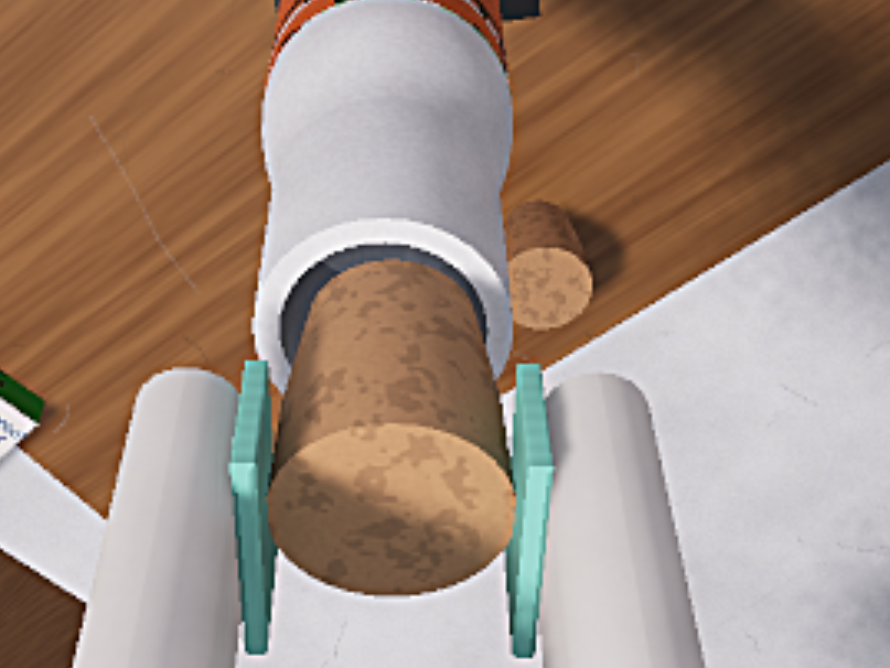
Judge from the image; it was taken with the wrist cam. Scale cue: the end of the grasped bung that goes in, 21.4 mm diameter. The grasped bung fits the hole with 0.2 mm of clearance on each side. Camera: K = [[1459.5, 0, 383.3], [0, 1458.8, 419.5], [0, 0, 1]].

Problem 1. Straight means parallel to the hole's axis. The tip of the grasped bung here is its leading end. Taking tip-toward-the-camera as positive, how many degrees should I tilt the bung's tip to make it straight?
-5 degrees

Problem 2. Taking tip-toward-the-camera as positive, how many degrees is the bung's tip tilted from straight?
5 degrees

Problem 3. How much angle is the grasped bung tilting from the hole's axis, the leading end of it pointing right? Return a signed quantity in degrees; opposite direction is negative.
0
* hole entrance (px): [383, 332]
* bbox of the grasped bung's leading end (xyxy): [307, 260, 476, 390]
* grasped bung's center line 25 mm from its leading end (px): [391, 503]
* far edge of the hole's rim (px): [382, 414]
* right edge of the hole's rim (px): [487, 334]
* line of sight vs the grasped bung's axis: 39°
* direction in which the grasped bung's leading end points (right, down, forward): [0.01, -0.68, 0.73]
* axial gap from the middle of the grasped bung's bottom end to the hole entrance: 1.0 mm
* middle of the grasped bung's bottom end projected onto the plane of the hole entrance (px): [392, 322]
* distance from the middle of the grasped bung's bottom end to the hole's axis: 1.5 mm
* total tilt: 5°
